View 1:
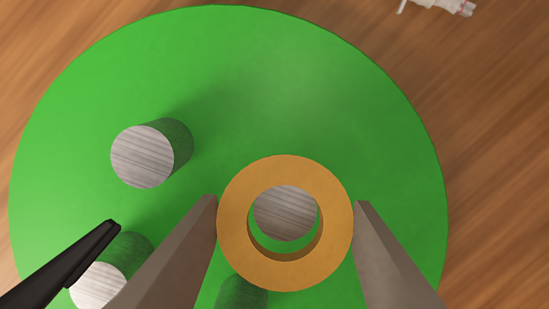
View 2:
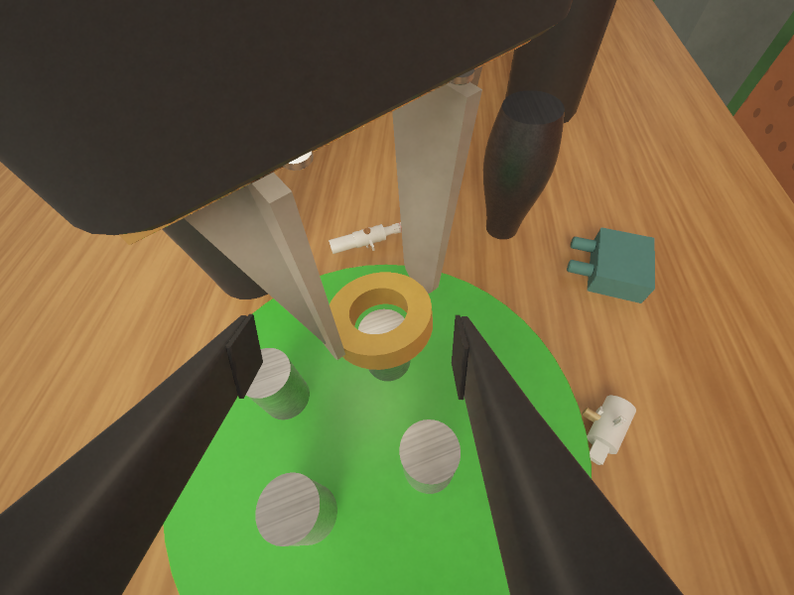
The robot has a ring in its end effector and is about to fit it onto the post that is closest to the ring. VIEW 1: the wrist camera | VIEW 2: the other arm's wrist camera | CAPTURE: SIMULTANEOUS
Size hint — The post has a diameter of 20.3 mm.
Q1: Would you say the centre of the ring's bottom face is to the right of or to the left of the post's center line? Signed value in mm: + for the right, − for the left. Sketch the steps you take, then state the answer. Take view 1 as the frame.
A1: Leading end at (283, 218), post at (285, 211)
Gap along the axis ≈ 5.4 mm
Pushed straight on, it lands at (284, 212)
Its miss has a component of 0.8 px to the left
Scale that way ≈ 3.14 px/mm
Offset = 0.8 / 3.14 = 0.3 mm
Final answer: -0.3

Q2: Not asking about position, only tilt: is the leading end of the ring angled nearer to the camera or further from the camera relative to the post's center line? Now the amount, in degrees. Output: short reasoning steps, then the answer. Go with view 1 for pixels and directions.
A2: If it were straight, the ring would be seen about 18° from end-on
It's seen about 9° from end-on
Its back end leans 18 - 9 = 9° nearer to the camera, so its leading end points further from the camera
Final answer: further, 9°

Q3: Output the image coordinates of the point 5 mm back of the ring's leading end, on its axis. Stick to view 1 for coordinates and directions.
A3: (284, 220)

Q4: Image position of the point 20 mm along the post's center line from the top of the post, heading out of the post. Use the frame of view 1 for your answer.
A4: (284, 232)

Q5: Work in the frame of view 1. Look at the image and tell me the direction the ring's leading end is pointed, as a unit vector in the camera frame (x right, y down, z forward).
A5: [0.00, -0.02, 1.00]

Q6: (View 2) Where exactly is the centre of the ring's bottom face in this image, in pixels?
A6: (382, 325)

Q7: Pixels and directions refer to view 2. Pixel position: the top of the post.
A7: (383, 330)

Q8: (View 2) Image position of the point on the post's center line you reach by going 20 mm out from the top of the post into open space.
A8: (378, 304)

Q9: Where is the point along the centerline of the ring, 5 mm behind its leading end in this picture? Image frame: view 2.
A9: (380, 317)

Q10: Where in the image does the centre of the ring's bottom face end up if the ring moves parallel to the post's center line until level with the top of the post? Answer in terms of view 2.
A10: (383, 332)
